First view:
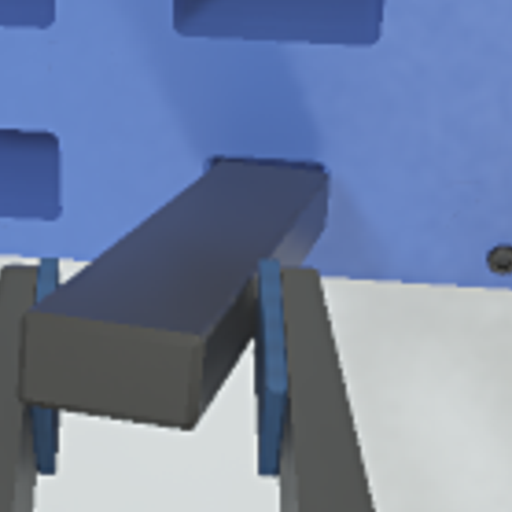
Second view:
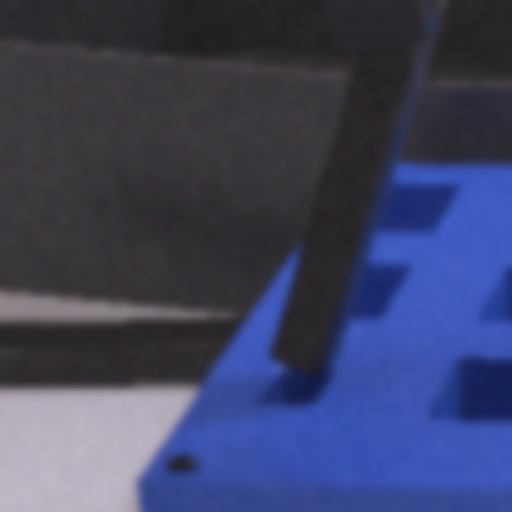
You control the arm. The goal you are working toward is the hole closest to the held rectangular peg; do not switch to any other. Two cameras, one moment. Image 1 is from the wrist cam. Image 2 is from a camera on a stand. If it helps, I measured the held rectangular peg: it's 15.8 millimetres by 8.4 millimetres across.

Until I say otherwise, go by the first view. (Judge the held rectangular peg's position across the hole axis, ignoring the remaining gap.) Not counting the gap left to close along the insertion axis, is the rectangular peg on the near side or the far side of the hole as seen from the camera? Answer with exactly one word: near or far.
near
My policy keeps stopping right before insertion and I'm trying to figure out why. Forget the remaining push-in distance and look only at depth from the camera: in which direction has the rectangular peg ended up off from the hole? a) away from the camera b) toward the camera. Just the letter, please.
b
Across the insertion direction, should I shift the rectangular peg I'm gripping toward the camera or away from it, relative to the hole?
I should shift it away from the camera.
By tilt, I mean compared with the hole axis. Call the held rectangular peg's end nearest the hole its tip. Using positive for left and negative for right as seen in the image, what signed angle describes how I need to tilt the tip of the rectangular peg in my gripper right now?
9°
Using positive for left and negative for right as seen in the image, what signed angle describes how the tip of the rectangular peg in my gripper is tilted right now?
-9°
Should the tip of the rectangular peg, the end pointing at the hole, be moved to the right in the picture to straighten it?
No
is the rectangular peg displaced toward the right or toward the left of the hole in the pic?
toward the right
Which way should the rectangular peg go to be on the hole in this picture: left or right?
left
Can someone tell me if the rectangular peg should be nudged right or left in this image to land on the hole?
It should be nudged left.
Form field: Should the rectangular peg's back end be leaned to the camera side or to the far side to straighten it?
The back end should be leaned 20° to the far side.
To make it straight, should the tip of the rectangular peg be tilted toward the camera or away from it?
The tip should be tilted 20° toward the camera.
